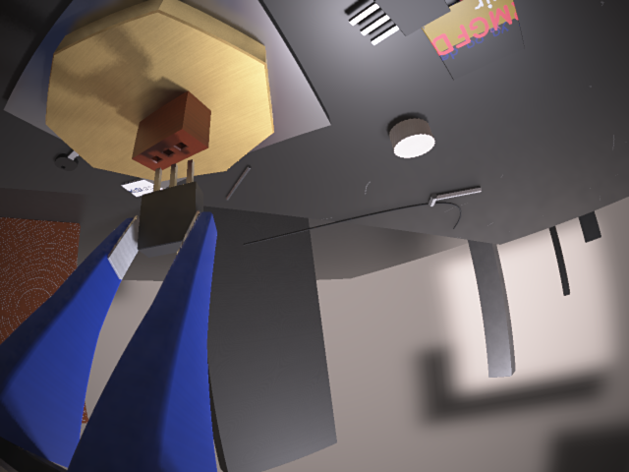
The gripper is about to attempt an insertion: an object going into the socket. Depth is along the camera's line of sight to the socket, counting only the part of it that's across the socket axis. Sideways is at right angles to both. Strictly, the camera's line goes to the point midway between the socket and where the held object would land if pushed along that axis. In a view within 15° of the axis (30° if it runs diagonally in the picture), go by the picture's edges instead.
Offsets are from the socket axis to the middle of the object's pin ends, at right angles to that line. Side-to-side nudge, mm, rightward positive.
-3.5 mm

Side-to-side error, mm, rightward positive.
3.5 mm

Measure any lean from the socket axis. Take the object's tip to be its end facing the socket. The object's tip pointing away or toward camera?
away

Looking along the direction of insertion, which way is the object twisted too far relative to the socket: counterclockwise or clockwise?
clockwise

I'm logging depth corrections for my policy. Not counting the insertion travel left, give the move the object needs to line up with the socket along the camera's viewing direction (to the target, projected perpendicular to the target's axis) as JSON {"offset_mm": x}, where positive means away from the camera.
{"offset_mm": -3.2}
